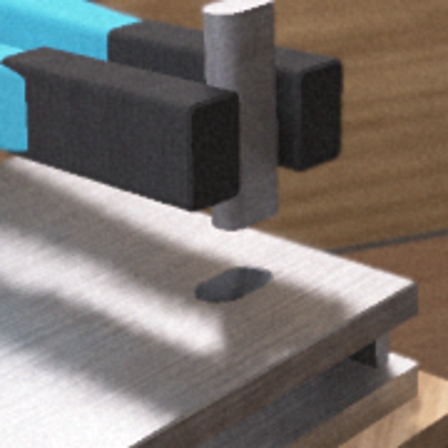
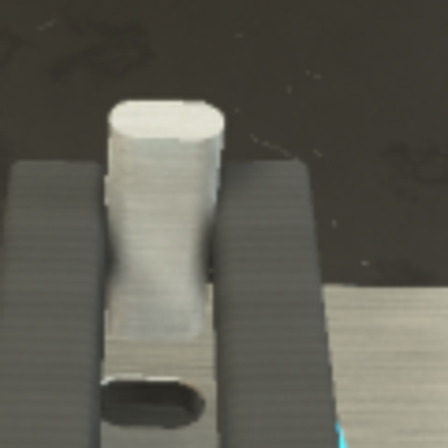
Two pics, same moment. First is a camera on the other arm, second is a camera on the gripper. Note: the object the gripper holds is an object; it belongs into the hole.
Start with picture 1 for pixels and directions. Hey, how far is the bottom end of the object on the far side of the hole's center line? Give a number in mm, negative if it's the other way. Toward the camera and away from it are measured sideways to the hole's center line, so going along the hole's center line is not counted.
-2.1

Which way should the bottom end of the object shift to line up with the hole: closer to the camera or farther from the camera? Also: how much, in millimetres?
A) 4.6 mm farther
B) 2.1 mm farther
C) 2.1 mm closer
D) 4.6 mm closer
B

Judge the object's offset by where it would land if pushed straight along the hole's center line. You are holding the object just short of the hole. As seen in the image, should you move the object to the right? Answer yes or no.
No

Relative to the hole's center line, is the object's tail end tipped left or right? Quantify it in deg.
1 degree right

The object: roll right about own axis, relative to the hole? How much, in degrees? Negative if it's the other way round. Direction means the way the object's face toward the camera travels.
0
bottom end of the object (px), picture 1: [245, 217]
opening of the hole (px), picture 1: [233, 283]
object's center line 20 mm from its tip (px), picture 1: [241, 80]
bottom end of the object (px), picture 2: [154, 322]
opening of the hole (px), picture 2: [147, 402]
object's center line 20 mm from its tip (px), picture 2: [162, 197]
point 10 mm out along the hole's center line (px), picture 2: [153, 349]
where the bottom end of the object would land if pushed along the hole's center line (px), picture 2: [148, 381]
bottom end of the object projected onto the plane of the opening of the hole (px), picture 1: [249, 289]

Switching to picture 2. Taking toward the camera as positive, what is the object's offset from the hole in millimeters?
-3.0 mm

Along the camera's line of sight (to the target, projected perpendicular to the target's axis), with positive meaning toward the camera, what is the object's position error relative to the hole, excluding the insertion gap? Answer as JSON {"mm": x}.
{"mm": -3.0}
